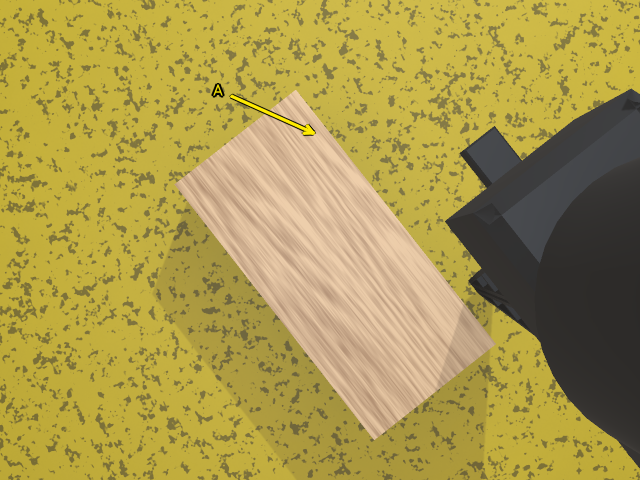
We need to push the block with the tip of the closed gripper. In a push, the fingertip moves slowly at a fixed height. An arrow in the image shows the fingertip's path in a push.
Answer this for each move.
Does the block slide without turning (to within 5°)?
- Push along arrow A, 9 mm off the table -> No.
